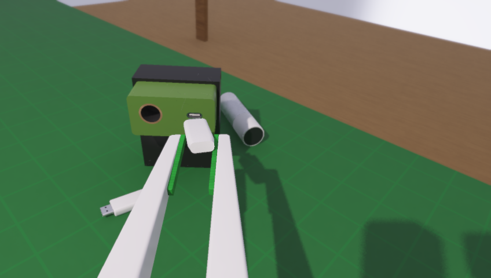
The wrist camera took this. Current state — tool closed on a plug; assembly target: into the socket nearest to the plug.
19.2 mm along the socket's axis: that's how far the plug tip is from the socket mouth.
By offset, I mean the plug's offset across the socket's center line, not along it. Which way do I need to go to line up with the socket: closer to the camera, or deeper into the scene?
Deeper into the scene.

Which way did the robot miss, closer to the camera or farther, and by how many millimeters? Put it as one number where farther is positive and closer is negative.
-8.1 mm

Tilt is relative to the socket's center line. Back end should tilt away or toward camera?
away

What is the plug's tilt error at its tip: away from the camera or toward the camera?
The tip is off by 14.8° away from the camera.

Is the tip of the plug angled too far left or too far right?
Too far left

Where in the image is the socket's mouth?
(194, 115)

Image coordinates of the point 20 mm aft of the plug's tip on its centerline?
(197, 132)

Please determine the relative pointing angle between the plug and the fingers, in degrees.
17.2

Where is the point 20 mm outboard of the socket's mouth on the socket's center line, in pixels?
(190, 132)

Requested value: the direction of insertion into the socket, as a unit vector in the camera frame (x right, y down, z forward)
[-0.02, -0.56, 0.83]

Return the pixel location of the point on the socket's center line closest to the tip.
(191, 131)

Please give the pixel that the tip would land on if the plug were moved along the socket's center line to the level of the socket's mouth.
(197, 104)
